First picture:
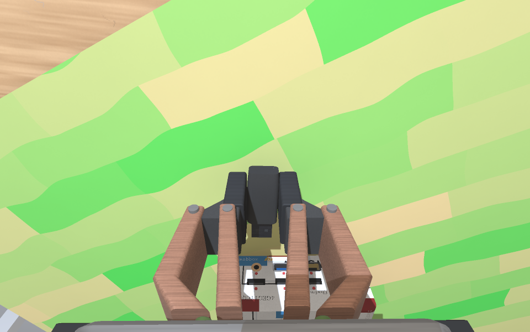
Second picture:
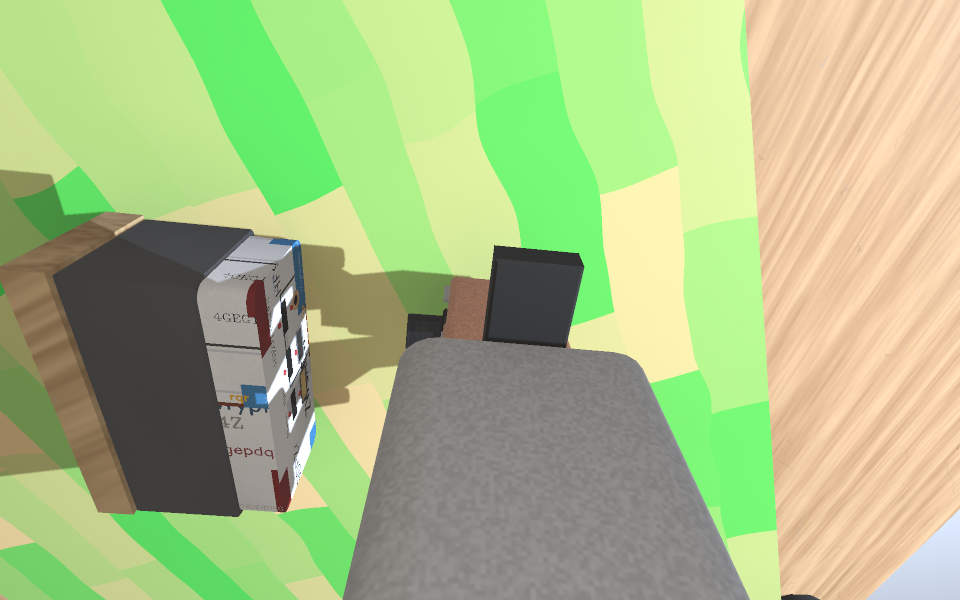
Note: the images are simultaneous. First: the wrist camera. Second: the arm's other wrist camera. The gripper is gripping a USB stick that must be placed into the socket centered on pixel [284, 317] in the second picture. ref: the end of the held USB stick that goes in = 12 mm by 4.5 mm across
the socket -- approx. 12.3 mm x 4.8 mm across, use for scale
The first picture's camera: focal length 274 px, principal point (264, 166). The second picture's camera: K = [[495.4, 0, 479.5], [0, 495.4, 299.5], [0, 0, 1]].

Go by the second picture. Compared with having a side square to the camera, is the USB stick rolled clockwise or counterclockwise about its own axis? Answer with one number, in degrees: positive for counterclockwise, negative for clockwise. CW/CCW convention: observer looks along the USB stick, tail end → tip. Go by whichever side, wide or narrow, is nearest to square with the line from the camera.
34

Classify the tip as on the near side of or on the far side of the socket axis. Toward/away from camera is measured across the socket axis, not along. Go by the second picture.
Far side

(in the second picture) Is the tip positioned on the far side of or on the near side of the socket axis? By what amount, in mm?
5.0 mm to the far side

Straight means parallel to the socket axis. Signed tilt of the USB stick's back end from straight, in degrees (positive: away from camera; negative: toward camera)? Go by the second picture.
+5°

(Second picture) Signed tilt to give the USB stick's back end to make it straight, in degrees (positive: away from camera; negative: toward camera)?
-5°

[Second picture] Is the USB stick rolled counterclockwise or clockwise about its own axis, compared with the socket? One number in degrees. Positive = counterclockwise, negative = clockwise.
0

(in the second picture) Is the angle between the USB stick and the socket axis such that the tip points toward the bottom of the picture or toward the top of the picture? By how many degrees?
1° down

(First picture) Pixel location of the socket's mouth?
(256, 281)

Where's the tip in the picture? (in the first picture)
(261, 235)

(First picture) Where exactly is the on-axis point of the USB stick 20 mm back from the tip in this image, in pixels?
(262, 208)

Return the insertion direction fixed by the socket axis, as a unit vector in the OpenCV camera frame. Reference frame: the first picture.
[0.00, 0.85, 0.53]

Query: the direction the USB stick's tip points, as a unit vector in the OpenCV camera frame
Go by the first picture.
[-0.03, 0.89, 0.46]

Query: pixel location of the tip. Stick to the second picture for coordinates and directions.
(406, 331)

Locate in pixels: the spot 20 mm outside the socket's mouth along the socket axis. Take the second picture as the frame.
(345, 322)

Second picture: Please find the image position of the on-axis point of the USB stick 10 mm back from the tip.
(435, 333)

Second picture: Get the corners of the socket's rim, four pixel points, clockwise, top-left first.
(285, 297), (288, 328), (283, 336), (280, 304)

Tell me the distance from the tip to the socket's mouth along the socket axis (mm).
39.8

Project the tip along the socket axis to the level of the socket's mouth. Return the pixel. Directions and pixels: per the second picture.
(289, 321)

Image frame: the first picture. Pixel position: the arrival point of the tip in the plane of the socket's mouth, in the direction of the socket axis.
(261, 277)
